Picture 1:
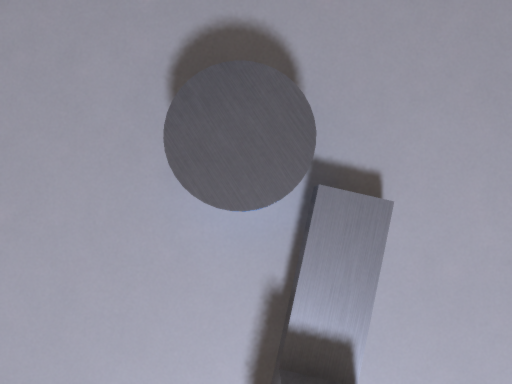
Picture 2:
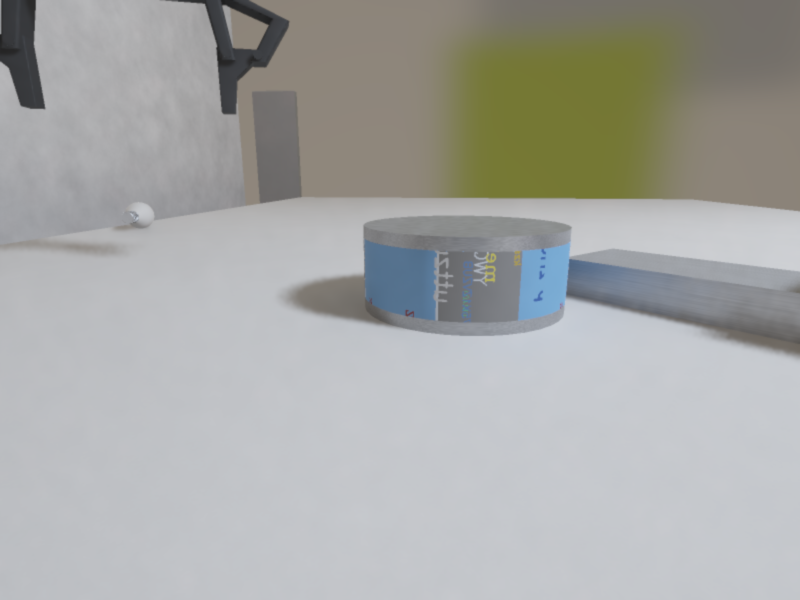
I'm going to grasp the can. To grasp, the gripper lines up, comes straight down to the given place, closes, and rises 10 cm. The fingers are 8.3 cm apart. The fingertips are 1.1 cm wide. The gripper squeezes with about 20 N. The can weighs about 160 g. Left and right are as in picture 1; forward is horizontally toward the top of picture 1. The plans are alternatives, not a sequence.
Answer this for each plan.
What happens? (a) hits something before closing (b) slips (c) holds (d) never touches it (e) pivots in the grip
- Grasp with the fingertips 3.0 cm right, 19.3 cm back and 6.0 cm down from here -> b
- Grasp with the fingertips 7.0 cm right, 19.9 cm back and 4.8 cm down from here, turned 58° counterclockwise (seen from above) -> d
